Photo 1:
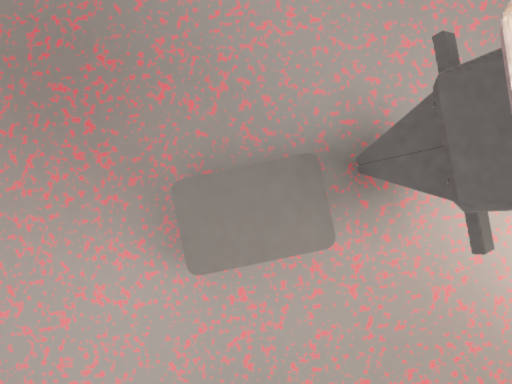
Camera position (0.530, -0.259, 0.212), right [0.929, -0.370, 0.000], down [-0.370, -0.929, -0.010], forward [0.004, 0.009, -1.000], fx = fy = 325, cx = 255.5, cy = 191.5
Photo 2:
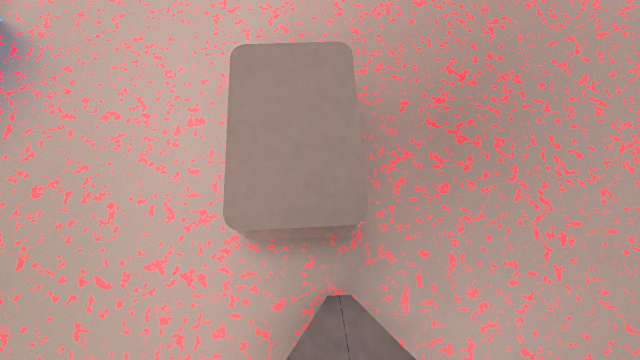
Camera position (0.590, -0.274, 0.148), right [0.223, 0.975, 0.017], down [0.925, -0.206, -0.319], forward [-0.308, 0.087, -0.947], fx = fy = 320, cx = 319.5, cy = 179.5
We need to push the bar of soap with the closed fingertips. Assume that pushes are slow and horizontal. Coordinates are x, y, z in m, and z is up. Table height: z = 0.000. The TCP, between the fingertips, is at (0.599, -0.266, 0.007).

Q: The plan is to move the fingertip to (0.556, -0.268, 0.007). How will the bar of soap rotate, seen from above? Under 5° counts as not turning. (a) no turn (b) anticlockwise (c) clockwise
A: a
